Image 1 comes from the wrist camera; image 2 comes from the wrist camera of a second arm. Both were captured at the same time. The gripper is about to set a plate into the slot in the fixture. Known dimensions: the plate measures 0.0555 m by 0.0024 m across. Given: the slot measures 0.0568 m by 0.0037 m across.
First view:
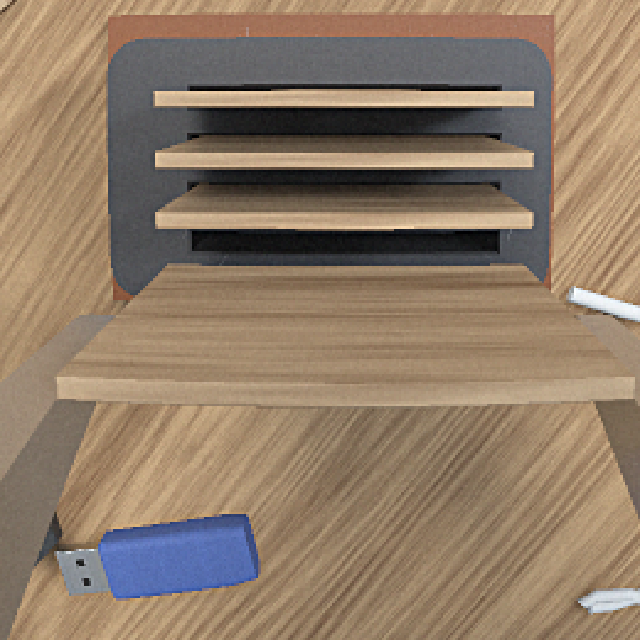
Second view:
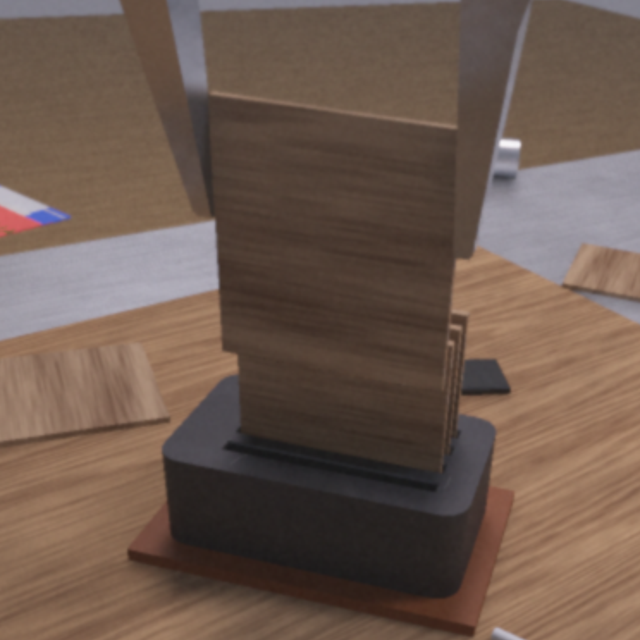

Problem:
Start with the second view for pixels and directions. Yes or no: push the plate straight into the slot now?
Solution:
Yes. It's lined up and straight, so guide it straight in.
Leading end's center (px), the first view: (345, 273)
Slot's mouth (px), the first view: (344, 242)
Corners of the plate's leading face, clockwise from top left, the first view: (167, 264), (522, 264), (522, 279), (168, 279)
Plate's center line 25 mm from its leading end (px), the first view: (345, 310)
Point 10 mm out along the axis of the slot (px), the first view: (344, 251)
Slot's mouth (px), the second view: (329, 465)
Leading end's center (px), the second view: (331, 369)
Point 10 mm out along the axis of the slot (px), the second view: (330, 433)
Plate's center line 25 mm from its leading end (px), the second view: (333, 272)
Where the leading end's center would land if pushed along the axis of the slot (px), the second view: (329, 466)
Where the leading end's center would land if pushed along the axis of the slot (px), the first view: (345, 244)
